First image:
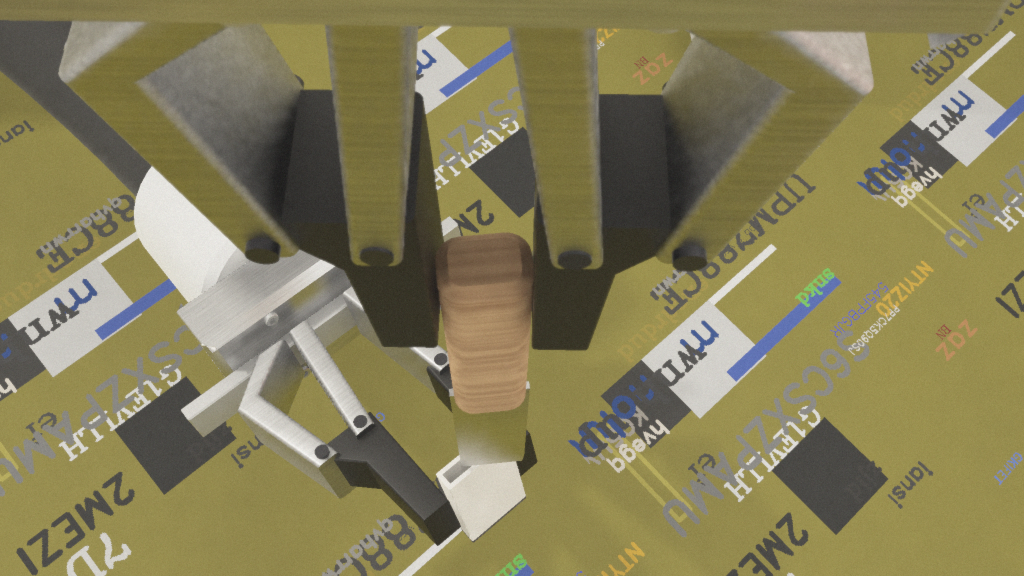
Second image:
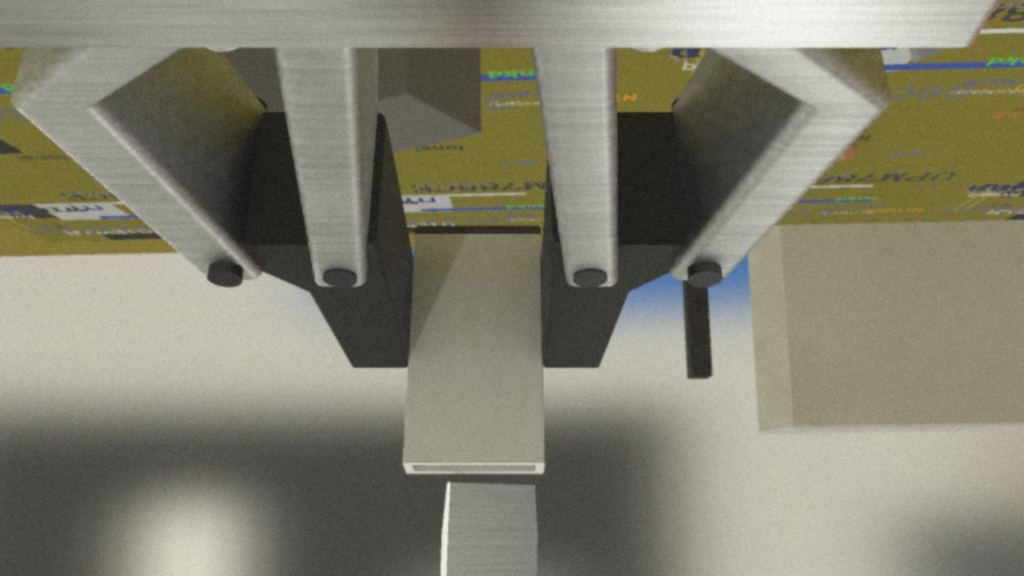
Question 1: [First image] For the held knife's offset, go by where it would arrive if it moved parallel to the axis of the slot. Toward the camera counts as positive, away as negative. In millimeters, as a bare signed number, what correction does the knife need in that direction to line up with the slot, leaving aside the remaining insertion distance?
-4.2
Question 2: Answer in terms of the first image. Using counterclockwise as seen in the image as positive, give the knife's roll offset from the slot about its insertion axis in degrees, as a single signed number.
-35
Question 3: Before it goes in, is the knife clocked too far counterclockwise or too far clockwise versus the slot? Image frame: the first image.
clockwise
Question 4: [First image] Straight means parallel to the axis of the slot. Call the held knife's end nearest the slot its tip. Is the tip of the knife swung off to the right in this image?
No.
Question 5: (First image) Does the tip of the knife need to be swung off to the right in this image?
Yes.
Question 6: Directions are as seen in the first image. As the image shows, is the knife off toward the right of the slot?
Yes
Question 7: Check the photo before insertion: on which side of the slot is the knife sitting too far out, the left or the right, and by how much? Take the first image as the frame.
The right, 4.7 mm
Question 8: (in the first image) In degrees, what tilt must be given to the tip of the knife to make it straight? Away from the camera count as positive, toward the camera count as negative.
-13°
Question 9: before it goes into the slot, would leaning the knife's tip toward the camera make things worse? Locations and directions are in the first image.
no
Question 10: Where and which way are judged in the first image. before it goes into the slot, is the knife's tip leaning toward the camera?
no
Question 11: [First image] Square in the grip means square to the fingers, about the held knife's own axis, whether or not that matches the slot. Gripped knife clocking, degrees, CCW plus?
+7°
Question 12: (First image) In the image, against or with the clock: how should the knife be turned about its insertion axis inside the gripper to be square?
with the clock
